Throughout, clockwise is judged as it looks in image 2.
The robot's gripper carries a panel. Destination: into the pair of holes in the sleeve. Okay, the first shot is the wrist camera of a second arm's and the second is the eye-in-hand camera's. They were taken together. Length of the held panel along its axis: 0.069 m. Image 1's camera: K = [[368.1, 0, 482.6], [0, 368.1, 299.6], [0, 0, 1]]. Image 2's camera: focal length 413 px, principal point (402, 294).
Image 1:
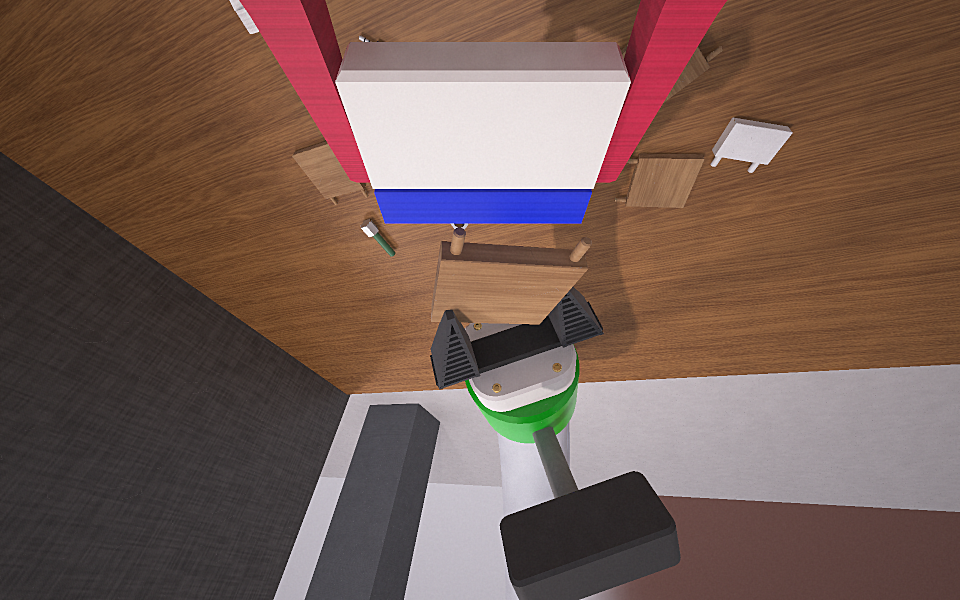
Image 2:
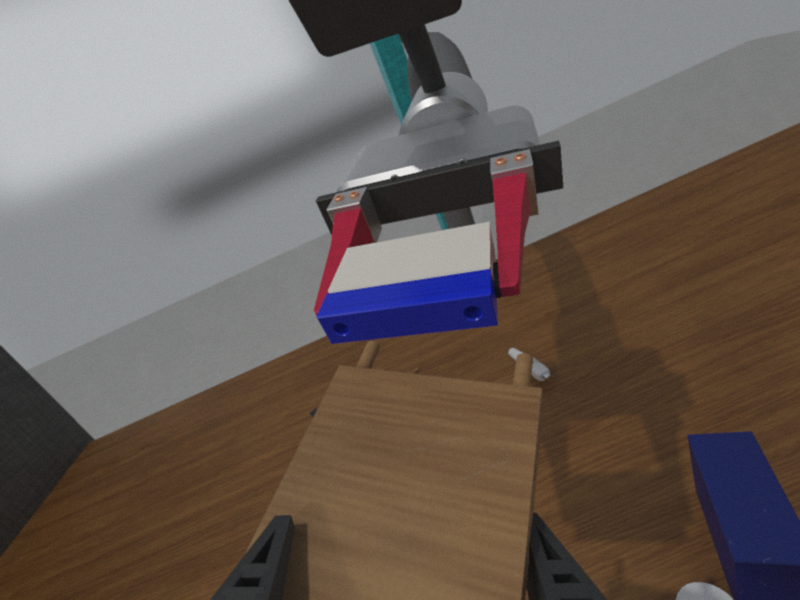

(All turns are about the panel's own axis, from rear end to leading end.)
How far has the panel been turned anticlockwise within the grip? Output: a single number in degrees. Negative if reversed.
15.0

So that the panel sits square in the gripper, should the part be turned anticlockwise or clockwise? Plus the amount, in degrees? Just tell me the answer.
15.0 deg clockwise

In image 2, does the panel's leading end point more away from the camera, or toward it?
Away
